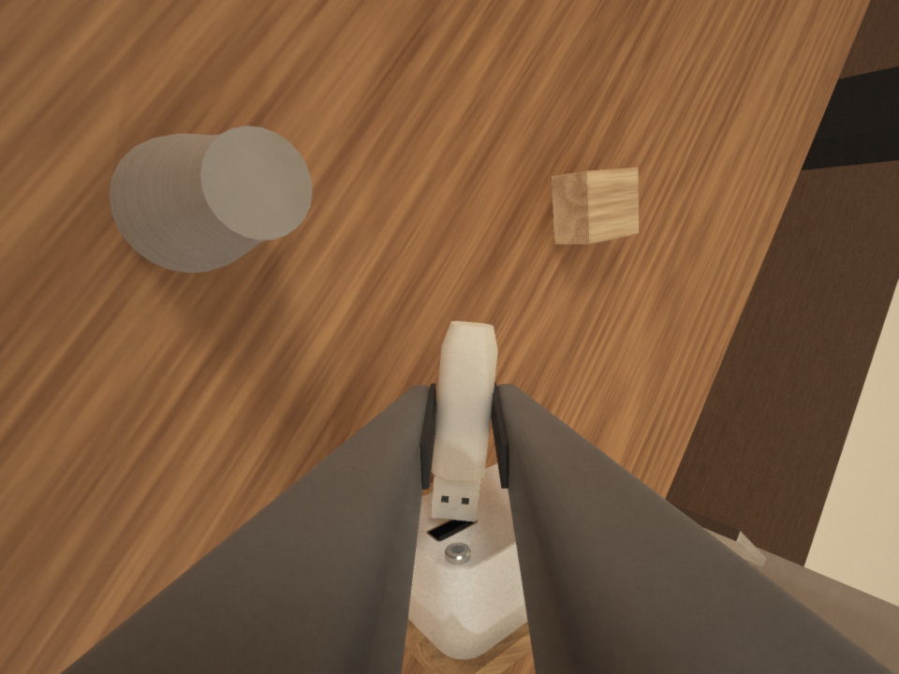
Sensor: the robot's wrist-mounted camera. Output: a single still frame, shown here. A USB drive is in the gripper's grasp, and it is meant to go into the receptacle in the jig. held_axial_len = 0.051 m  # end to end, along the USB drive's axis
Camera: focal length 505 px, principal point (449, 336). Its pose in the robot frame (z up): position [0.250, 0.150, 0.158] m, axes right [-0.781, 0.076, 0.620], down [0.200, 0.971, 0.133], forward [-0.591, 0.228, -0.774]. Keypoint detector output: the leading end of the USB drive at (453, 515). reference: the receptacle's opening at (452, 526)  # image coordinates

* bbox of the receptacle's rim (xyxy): [427, 513, 476, 541]
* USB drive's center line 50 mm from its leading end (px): (471, 329)
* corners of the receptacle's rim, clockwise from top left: (427, 532), (464, 513), (476, 521), (439, 541)
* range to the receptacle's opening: 14.2 cm
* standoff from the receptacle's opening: 2.7 mm
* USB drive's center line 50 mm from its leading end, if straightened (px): (443, 330)
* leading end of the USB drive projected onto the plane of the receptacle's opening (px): (453, 525)

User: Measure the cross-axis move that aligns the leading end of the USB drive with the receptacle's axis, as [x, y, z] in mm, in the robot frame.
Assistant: [0.8, 0.0, 0.4]

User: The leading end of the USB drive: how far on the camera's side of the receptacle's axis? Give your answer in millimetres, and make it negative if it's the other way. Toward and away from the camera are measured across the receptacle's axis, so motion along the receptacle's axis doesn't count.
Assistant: -0.8

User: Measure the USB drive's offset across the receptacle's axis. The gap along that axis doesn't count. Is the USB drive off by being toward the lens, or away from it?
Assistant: Away from the lens, 0.8 mm.

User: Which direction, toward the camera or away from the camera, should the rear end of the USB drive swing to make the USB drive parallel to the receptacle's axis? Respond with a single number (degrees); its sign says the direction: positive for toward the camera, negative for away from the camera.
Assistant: 1.7

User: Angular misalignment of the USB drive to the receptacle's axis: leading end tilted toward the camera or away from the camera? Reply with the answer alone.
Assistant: toward

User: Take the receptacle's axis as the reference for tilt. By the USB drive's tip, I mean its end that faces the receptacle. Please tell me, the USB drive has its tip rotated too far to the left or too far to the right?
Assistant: Too far to the left.

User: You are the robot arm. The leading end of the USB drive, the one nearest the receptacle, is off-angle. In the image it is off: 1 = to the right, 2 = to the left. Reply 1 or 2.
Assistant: 2

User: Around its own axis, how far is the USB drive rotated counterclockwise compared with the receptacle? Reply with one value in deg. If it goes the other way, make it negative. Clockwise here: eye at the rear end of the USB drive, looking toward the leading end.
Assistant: -39.6

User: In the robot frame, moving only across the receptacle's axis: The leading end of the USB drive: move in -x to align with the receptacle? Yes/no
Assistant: no

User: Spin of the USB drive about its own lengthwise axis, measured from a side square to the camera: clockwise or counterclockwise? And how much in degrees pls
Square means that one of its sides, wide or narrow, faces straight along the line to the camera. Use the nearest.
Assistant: counterclockwise, 2.1 degrees

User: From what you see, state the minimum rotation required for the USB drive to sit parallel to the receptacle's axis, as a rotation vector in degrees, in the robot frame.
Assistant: [4, 0, 7]
